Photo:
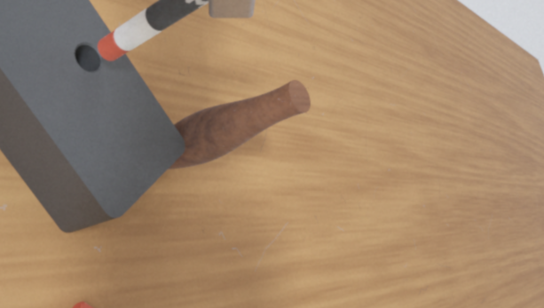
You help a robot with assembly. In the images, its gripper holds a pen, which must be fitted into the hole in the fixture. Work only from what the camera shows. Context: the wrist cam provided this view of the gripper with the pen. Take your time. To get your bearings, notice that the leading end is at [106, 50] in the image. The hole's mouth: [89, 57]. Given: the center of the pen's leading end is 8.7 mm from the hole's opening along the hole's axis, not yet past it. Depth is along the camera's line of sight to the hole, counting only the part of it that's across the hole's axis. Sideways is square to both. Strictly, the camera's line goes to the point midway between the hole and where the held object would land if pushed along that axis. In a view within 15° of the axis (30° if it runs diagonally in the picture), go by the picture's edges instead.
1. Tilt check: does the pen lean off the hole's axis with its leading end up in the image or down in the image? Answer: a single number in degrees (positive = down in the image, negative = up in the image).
-1
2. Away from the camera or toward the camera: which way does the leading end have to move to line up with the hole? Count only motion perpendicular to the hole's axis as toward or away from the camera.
toward
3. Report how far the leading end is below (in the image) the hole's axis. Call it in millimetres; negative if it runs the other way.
+1.6
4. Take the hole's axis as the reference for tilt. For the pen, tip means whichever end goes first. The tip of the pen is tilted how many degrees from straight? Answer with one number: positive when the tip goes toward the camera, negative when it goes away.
-3°
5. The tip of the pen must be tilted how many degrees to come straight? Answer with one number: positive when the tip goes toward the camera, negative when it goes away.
+3°
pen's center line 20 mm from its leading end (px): [140, 28]
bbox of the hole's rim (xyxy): [76, 43, 101, 70]
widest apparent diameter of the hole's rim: 30 px
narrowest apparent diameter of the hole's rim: 22 px
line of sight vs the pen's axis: 40 deg
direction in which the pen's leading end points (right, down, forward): [-0.69, 0.29, 0.67]
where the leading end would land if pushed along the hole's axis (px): [93, 59]
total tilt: 3 deg
